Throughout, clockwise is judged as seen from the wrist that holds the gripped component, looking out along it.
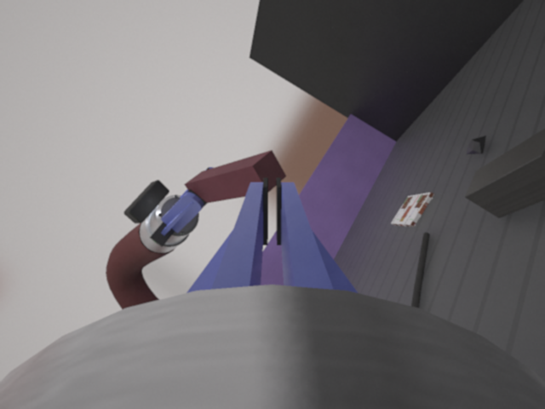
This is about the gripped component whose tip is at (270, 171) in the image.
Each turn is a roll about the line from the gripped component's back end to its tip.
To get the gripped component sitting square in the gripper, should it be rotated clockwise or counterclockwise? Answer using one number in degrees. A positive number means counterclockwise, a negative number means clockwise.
-11.8
